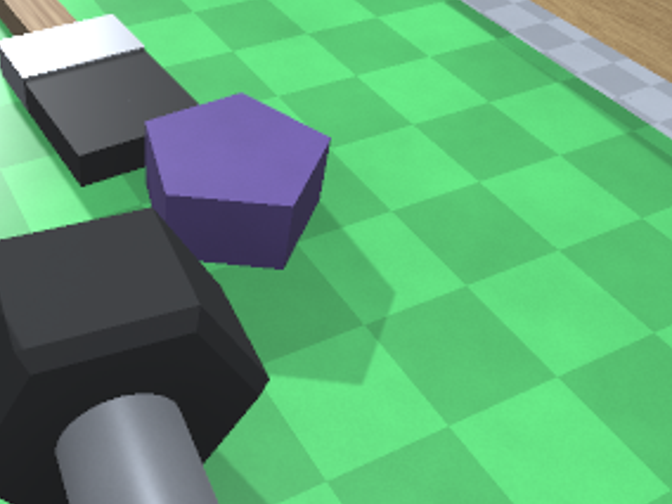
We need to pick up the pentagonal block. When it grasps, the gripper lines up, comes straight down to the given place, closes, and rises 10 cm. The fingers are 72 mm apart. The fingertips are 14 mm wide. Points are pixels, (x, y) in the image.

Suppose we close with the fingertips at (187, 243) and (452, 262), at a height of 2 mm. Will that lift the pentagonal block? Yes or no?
No
